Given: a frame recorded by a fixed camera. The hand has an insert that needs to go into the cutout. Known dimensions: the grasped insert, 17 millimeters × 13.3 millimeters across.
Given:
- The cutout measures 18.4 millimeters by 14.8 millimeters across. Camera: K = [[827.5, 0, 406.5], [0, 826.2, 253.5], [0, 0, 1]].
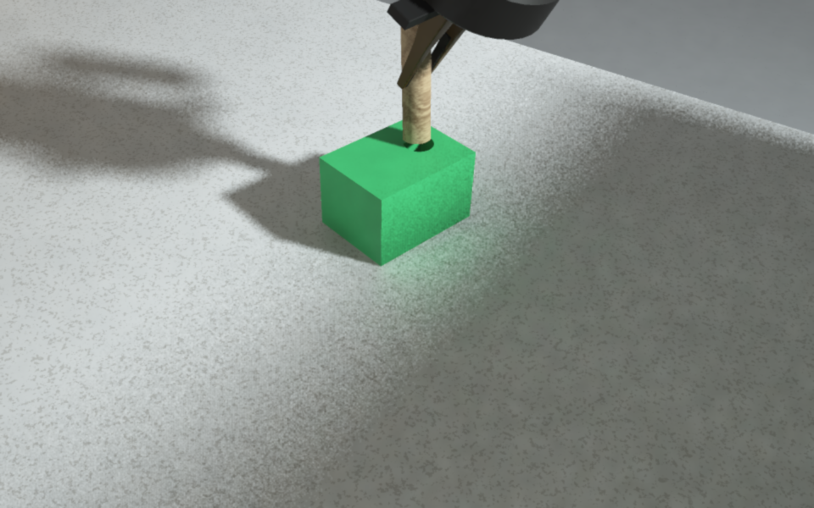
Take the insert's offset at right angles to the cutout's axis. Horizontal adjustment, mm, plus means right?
1.4 mm
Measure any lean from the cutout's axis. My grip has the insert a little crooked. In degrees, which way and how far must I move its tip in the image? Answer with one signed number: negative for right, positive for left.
3°
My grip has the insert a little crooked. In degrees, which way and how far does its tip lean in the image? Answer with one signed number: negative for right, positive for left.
-3°
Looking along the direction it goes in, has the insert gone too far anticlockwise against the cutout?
Yes
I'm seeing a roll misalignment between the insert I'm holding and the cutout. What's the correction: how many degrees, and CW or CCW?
9° CW
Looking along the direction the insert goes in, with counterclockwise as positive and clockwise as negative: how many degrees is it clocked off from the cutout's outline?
9°
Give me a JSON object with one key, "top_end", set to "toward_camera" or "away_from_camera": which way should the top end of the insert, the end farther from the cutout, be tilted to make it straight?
{"top_end": "toward_camera"}
